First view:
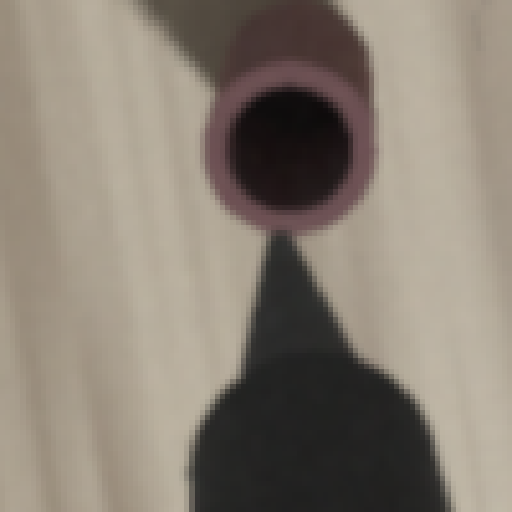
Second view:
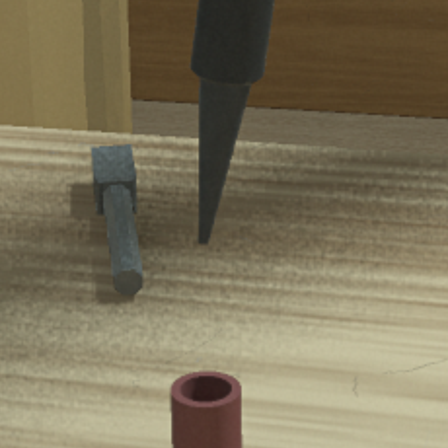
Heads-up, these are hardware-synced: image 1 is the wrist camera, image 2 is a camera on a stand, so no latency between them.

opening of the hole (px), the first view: [289, 149]
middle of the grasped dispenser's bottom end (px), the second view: [203, 242]
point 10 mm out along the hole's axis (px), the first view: [286, 174]
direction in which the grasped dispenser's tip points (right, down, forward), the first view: [-0.07, -0.18, 0.98]
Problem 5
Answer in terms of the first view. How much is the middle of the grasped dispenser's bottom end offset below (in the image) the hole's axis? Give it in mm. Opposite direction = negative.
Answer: 0.1
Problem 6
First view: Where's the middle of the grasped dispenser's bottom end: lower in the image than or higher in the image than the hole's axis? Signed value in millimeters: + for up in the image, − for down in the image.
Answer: -0.1
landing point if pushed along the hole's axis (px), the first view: [290, 150]
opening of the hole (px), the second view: [205, 388]
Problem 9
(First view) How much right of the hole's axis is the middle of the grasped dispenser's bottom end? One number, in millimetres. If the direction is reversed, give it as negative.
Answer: 0.1
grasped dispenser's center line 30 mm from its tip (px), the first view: [307, 429]
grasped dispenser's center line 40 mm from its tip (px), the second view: [230, 44]
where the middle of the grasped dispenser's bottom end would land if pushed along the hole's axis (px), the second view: [206, 388]
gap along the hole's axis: 32.7 mm
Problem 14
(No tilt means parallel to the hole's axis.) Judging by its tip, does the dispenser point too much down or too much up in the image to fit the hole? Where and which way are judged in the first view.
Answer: up
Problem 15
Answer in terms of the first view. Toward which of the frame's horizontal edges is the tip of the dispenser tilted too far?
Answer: Toward the top edge
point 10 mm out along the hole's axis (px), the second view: [204, 345]
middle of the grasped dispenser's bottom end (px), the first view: [280, 243]
